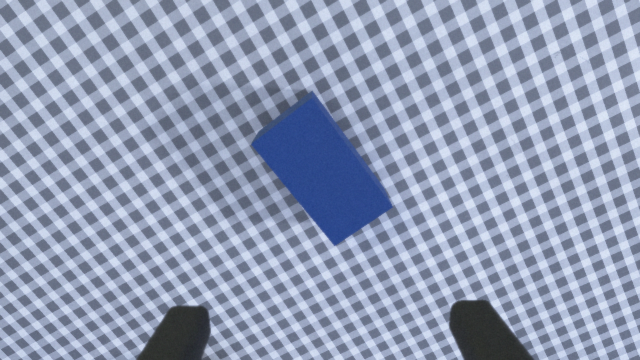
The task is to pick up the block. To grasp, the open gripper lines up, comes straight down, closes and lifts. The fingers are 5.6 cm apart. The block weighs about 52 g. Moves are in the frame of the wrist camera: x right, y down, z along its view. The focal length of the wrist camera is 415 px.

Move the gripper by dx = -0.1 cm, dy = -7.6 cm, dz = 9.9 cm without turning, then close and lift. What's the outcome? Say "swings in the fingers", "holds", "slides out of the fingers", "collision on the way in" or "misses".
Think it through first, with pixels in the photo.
Open fingertips: (264, 88) and (383, 86)
Their height above the table: 0.6 cm
Way in: clear.
The fingers overlap it by 2.1 cm from their tips.
They meet a corner or a slope.
That's too steep for friction to hold.
Answer: slides out of the fingers

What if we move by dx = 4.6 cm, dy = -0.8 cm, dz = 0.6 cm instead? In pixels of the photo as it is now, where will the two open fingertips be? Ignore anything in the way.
(404, 281) and (629, 277)

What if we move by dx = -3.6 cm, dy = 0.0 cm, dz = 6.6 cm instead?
(162, 264) and (305, 261)
